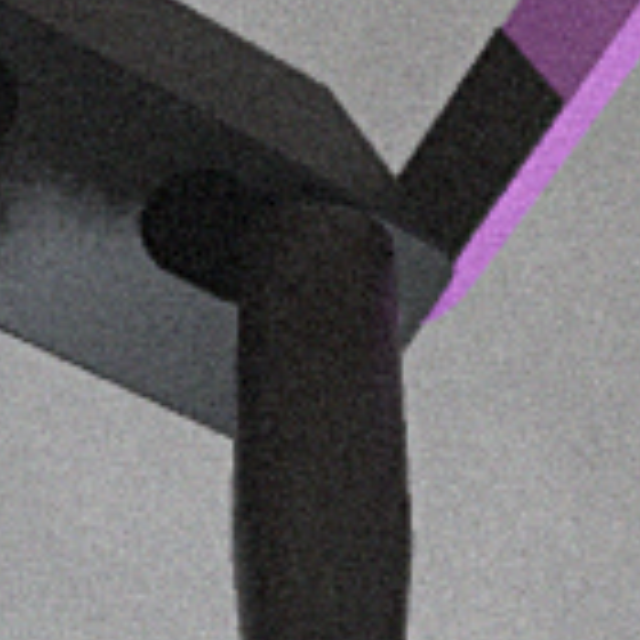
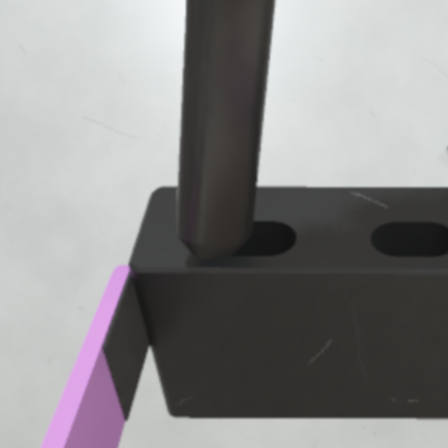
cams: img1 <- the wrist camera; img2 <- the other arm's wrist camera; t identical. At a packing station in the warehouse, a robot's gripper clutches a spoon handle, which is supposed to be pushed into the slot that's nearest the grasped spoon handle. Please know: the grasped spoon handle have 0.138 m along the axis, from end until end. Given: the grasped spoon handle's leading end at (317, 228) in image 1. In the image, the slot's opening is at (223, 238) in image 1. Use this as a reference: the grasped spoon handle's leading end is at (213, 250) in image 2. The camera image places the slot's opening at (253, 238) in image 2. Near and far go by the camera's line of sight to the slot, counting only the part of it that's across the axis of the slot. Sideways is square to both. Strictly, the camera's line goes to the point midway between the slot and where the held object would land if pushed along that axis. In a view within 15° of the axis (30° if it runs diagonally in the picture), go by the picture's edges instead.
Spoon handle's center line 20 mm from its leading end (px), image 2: (220, 149)
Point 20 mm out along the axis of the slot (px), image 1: (276, 331)
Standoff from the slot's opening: 1 mm
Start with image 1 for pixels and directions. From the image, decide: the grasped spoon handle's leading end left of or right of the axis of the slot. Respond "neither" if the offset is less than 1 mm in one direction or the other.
Right
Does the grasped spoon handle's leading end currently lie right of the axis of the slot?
Yes
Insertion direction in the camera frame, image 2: [-0.01, 0.72, 0.69]
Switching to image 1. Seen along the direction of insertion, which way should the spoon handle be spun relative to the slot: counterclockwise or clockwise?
It should be spun clockwise.
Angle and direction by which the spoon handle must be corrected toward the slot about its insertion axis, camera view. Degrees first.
26° clockwise
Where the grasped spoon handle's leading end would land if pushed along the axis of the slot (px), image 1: (314, 223)
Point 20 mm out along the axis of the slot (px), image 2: (243, 149)
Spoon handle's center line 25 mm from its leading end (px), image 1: (319, 375)
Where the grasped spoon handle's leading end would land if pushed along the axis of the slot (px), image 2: (213, 255)
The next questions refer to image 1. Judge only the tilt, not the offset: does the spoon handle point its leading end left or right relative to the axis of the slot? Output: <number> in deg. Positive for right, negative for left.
15
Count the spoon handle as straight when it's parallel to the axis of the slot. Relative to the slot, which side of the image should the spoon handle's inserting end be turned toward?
Left
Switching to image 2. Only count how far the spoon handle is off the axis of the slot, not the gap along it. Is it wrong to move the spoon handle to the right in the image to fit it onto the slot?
No
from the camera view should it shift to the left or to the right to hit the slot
to the right
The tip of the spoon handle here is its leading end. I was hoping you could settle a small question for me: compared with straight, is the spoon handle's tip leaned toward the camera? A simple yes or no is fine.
Yes
